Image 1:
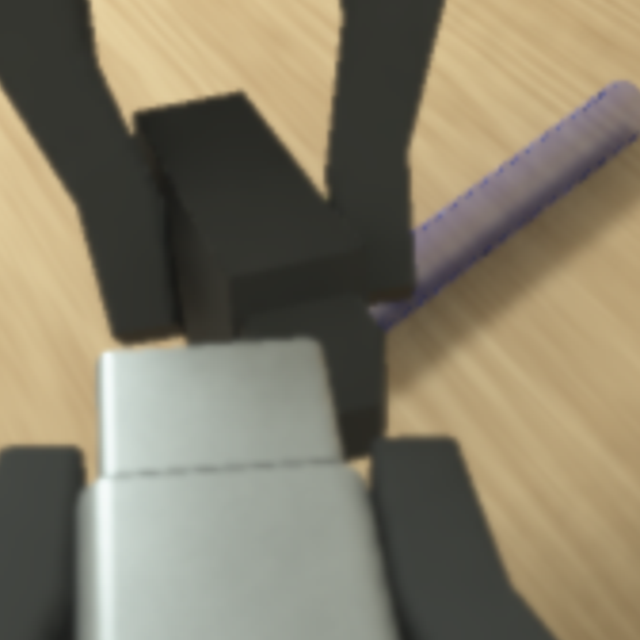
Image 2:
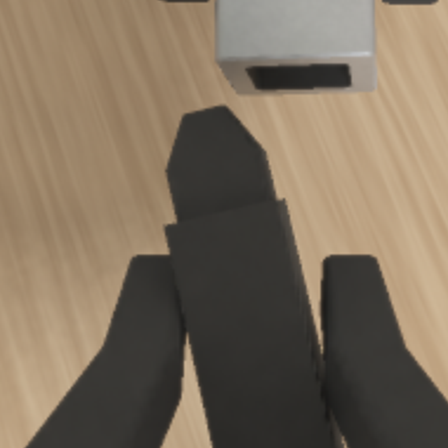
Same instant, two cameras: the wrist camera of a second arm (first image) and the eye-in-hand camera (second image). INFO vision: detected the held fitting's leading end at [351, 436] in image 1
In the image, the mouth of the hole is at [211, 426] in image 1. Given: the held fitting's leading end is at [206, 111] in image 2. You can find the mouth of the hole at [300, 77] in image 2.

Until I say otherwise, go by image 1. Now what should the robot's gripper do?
Swing the held fitting's rear end 13 deg to the right and 6 deg toward the viewer, pivoting on its tip. Move the held fitting 13.4 mm to the left and 7.1 mm toward the viewer. Then slide it straight in.

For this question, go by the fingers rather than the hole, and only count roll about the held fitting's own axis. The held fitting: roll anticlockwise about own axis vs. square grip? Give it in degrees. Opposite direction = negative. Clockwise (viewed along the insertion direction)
5

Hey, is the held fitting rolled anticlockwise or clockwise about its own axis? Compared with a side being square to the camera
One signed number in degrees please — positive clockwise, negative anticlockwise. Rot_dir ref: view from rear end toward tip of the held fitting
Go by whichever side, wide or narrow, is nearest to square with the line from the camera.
-23

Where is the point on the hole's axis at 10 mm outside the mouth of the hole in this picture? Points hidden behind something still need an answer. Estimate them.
[204, 356]

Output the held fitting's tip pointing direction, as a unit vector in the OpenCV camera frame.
[0.27, 0.42, -0.87]

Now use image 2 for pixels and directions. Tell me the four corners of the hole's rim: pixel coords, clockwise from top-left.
[243, 66], [349, 62], [352, 87], [256, 90]

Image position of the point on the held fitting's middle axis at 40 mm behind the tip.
[270, 389]

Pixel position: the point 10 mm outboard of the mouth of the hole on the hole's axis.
[301, 149]

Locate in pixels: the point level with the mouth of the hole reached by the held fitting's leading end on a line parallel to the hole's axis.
[206, 90]

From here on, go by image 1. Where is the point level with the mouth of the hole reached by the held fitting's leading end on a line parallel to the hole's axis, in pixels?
[356, 459]

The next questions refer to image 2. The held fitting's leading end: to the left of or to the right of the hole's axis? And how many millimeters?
left, 13.3 mm
